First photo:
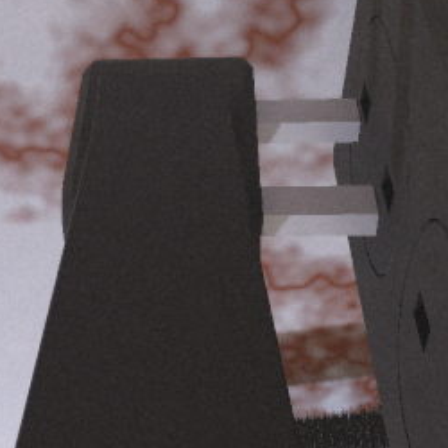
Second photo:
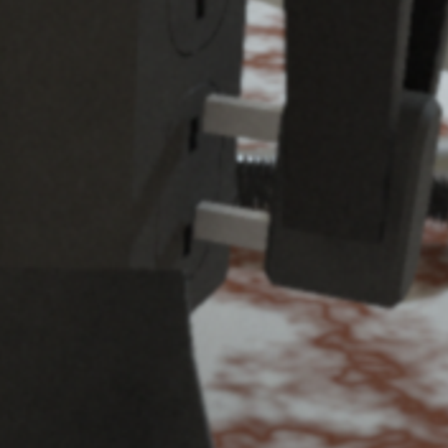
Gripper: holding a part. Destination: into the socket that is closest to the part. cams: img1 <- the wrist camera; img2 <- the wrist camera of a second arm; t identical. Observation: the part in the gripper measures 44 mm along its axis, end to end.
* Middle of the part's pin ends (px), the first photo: (368,162)
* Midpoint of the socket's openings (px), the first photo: (375,143)
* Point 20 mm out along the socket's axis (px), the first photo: (247,141)
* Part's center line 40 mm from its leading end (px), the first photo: (105,166)
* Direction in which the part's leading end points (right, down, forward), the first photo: [1.00, -0.01, -0.06]
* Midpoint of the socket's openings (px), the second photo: (190,188)
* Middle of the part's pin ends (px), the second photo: (200,166)
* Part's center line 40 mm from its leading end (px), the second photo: (399,202)
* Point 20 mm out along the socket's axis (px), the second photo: (285,205)
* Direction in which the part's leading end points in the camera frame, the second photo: [-0.92, -0.23, 0.31]
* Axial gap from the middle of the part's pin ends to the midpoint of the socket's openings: 0.19 cm
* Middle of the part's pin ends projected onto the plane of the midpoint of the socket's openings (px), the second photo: (191,165)
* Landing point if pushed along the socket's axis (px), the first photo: (381,162)

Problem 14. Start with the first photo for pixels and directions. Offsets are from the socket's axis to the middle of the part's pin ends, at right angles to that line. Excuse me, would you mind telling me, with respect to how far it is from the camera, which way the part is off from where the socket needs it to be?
Too near the camera

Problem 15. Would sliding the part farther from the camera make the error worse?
No

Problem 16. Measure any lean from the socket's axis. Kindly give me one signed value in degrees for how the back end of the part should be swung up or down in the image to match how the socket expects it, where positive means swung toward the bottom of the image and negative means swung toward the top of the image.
-2°

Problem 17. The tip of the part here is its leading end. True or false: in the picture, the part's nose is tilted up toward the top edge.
True

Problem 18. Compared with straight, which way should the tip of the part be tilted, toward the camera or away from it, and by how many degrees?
Away from the camera, 3°

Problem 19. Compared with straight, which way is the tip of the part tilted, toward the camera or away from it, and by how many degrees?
Toward the camera, 3°

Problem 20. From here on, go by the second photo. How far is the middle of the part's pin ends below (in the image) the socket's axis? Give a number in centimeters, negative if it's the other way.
-0.46

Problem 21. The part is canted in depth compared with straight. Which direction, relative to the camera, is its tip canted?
Toward the camera

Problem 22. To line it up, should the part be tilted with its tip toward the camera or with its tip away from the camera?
Tilt it 4° with its tip away from the camera.
